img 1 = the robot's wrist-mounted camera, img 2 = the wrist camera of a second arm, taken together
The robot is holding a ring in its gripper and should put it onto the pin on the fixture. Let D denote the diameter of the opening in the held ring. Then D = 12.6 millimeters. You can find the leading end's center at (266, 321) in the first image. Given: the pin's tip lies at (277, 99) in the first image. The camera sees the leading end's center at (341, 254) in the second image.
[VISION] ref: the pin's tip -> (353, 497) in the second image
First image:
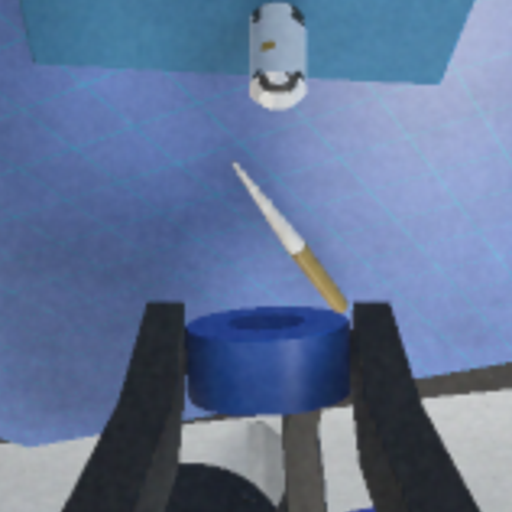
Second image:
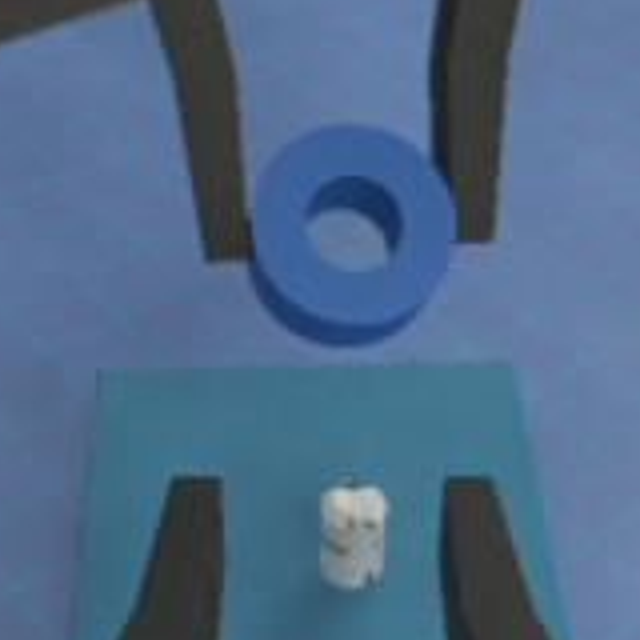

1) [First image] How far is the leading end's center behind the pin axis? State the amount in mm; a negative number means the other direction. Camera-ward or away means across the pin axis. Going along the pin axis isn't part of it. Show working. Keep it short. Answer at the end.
The first image: leading end at (266, 321), pin at (277, 99)
The second image: leading end at (341, 254), pin at (353, 497)
Let g be the gap along the axis, d the offset away from the first image's camera, and s the offset to the right in the first image
s ≈ -2.1 mm
In the first image it looks 34.0 mm out along the axis: 0.81 g + 0.59 d = 34.0
In the second image it looks 33.0 mm out along the axis: 0.68 g - 0.72 d + 0.13 s = 33.0
Solving: g = 44.8 mm, d = -3.9 mm
Answer: -3.9

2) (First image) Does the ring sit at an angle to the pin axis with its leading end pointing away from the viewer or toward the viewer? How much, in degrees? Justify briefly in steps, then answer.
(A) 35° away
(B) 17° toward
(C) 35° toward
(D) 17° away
If it were straight, the ring would be seen about 67° from end-on
It's seen about 102° from end-on
Its rear end leans 102 - 67 = 35° away from the viewer, so its leading end points toward the viewer
Answer: C
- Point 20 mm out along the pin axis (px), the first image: (278, 197)
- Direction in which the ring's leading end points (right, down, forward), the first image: [-0.05, -0.97, -0.24]
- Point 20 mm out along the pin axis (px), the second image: (356, 406)
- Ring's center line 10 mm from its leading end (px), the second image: (352, 227)
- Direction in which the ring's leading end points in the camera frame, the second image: [-0.12, 0.10, 0.99]
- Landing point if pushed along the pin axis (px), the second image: (337, 481)
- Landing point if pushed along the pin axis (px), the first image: (265, 85)

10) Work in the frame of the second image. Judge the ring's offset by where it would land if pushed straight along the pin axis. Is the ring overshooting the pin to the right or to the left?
left

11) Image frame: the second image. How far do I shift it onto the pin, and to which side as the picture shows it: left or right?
2.8 mm to the right
